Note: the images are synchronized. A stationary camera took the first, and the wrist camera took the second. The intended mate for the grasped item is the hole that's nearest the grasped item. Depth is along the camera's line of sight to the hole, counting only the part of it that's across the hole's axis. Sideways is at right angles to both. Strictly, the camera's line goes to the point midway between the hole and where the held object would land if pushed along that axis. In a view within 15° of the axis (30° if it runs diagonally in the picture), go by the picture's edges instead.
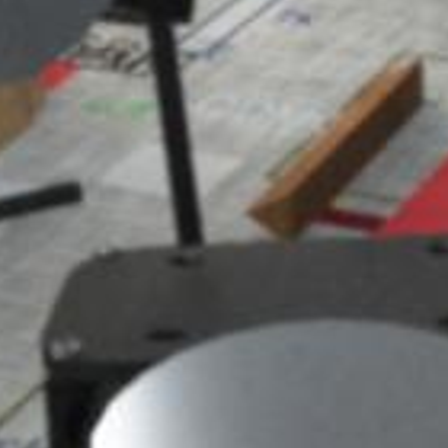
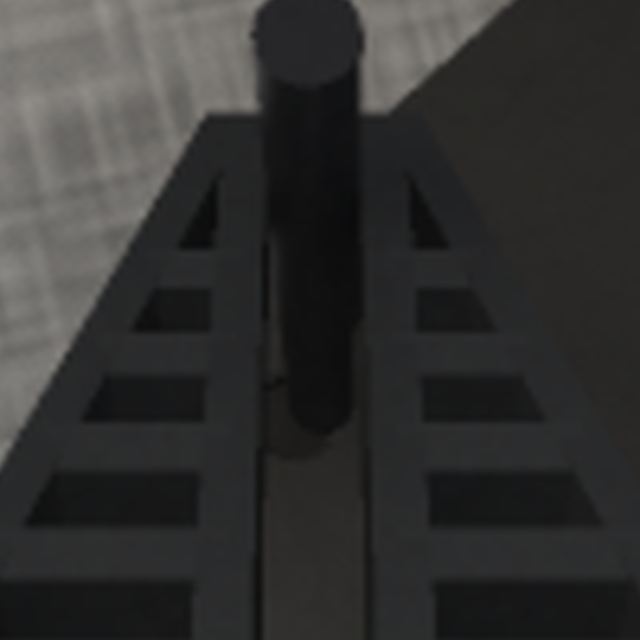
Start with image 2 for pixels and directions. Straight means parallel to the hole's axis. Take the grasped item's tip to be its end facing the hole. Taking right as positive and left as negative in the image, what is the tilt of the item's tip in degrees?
7°

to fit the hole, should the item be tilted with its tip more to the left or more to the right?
left

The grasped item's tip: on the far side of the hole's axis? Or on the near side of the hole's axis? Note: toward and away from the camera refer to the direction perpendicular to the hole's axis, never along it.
Far side

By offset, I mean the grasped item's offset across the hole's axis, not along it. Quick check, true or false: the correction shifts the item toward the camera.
True
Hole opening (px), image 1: [185, 260]
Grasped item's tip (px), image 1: [191, 244]
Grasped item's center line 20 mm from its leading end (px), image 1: [175, 133]
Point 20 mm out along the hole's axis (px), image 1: [179, 150]
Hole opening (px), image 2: [295, 413]
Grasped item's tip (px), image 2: [321, 400]
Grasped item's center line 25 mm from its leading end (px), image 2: [317, 298]
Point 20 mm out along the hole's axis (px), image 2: [331, 340]
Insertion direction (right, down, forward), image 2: [-0.12, 0.45, 0.88]
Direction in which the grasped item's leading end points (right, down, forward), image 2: [0.01, 0.46, 0.89]
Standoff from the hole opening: 3 mm
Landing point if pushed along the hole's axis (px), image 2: [316, 410]
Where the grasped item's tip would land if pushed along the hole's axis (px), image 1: [192, 261]

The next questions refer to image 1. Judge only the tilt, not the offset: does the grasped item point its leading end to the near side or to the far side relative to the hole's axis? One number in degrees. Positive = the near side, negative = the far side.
6

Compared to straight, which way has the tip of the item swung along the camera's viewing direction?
Toward the camera
